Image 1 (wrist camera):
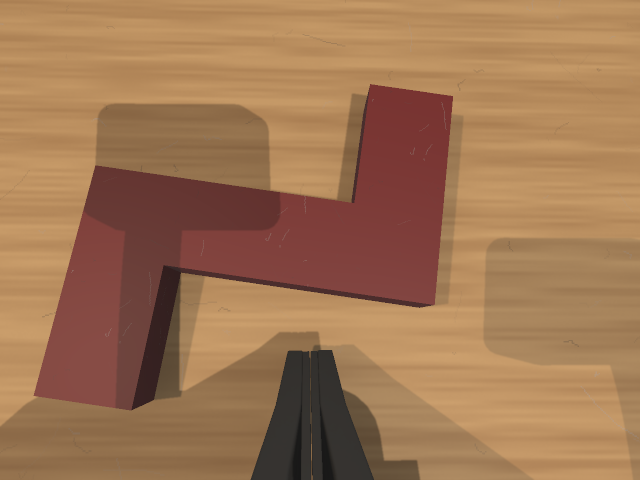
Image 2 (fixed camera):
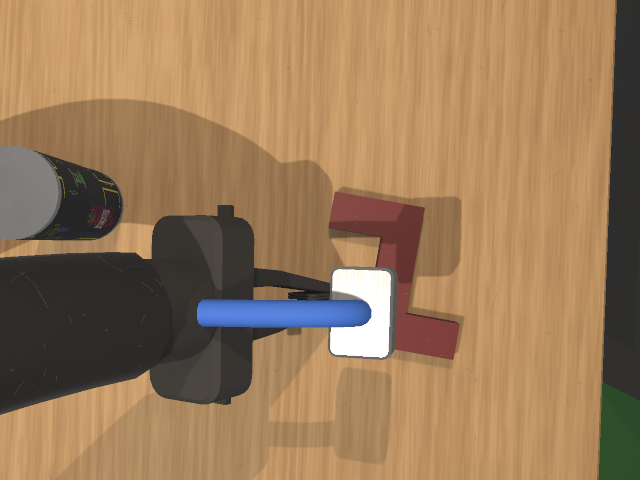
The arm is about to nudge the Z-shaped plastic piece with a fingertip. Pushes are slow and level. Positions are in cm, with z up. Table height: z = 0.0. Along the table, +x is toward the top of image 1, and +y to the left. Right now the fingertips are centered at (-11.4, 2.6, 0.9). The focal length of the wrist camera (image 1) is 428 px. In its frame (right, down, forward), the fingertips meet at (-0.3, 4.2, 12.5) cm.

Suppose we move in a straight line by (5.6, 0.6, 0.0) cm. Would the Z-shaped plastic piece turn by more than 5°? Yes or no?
Yes

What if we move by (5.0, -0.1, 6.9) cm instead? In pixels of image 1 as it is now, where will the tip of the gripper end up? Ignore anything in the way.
(319, 104)

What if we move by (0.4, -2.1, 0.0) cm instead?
(381, 368)
